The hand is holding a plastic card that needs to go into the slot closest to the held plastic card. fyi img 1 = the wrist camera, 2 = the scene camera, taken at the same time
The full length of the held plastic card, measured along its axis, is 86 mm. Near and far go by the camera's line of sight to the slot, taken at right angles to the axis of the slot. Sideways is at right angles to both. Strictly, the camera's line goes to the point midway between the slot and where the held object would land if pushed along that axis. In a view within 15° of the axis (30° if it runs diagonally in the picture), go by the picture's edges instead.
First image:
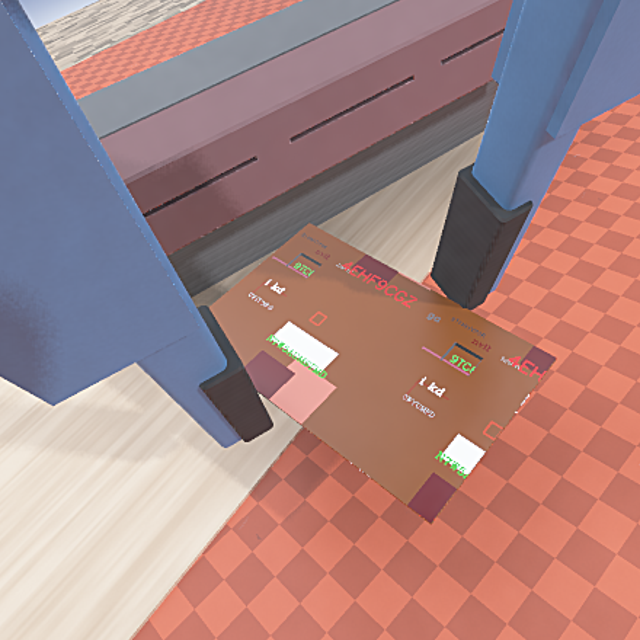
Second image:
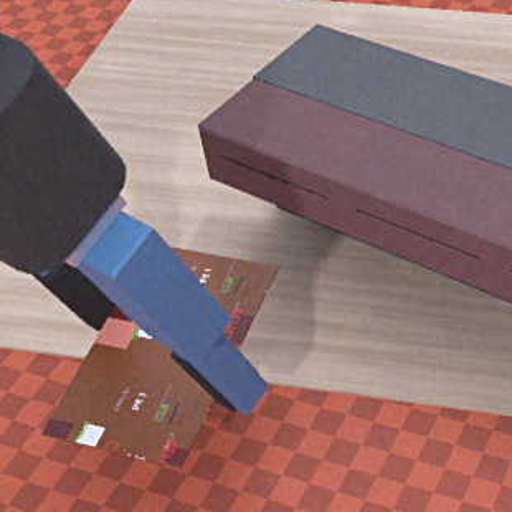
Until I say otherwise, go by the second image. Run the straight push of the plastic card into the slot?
No. Tilt the plastic card's tail end 16.3° up in the image and 2.5° farther from the camera, pivoting on its tip. Move the plastic card 0.71 cm up in the image and 0.87 cm closer to the camera. Then guide it straight in.
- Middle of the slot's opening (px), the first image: (186, 194)
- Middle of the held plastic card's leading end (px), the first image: (248, 274)
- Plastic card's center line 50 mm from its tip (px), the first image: (378, 358)
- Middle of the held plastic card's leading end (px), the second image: (214, 255)
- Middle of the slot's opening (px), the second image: (271, 177)
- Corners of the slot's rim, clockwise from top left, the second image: (220, 155), (324, 196), (325, 199), (220, 158)
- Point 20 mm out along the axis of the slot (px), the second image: (239, 206)
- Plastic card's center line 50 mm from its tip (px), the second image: (156, 363)
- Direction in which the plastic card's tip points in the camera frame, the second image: [0.29, -0.74, 0.61]
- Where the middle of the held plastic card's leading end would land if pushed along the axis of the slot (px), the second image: (275, 198)
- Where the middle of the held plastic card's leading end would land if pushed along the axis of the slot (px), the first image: (200, 224)
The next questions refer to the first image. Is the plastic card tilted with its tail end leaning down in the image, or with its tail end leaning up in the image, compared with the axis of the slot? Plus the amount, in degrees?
Down, 5.4°
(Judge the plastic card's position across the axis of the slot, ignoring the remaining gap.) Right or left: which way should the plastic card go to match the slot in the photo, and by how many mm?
Left, 2.2 mm
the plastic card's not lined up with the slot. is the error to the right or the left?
to the right
